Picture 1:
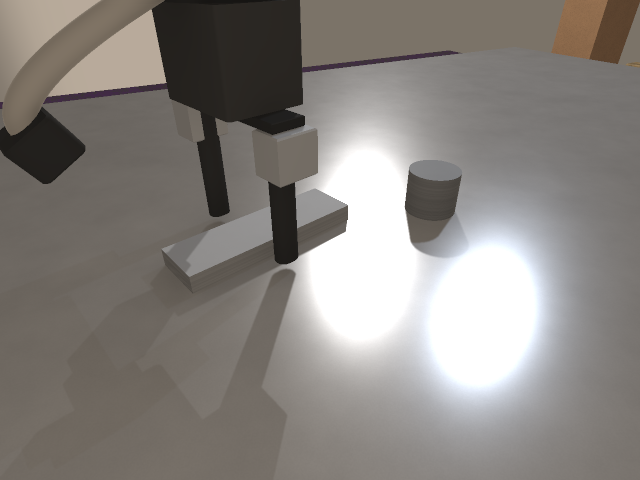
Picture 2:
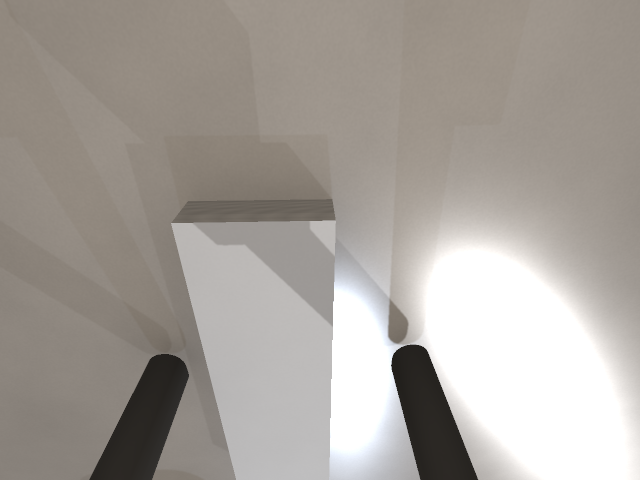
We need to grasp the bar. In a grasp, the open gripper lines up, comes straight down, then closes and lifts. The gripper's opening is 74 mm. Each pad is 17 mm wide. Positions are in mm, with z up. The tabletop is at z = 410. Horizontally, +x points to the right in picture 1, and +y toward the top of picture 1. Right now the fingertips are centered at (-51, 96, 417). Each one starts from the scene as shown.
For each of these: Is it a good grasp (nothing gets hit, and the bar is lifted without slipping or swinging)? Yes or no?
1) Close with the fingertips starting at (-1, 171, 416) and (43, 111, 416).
No
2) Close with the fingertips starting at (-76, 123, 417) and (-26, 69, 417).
Yes
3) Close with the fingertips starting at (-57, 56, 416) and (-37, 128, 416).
No
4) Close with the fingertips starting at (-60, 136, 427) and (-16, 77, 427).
No
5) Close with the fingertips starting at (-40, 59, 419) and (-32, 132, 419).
No
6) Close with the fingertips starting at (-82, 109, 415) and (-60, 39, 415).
No
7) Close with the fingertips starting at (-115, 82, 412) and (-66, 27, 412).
Yes
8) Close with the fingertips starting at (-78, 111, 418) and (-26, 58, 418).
Yes
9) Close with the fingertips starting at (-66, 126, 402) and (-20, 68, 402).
No
